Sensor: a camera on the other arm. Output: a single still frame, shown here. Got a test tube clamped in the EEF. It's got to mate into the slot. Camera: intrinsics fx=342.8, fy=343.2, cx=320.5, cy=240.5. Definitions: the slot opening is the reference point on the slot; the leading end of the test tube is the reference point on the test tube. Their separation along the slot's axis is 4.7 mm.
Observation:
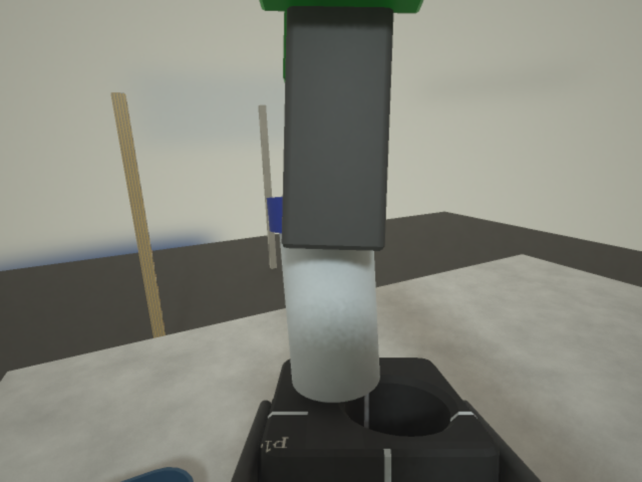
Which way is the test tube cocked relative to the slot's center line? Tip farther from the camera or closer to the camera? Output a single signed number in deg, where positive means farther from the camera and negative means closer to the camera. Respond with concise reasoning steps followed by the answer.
Tip at (335, 378)
30 mm back along its center line: (329, 283)
If it were straight, that would be at (336, 281)
The difference has a component of 2.0 px closer to the camera
At about 0.66 px/mm, that's 2.0 / 0.66 = 3.0 mm
Its tail end leans asin(3.0 / 30) = 6° that way, so its tip points farther from the camera
=> 6

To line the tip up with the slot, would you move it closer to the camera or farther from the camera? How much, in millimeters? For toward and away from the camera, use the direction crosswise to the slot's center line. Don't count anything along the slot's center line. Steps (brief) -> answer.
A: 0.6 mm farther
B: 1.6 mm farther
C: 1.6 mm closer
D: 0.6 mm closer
Tip at (335, 378), slot at (395, 400)
Gap along the axis ≈ 4.7 mm
Pushed straight in, it lands at (335, 393)
Its miss has a component of 2.7 px farther from the camera
Scale that way ≈ 1.67 px/mm
Offset = 2.7 / 1.67 = 1.6 mm
=> C

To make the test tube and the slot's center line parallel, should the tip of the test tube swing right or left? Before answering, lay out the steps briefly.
Tip at (335, 378)
30 mm back along its center line: (329, 283)
If it were straight, that would be at (336, 281)
The difference has a component of 5.7 px left
At about 3.36 px/mm, that's 5.7 / 3.36 = 1.7 mm
Its tail end leans asin(1.7 / 30) = 3° that way, so its tip points right
=> Left
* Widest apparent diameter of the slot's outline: 108 px
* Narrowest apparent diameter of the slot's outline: 52 px
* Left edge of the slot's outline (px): (344, 396)
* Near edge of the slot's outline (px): (401, 431)
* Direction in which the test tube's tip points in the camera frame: [0.07, 0.99, 0.14]
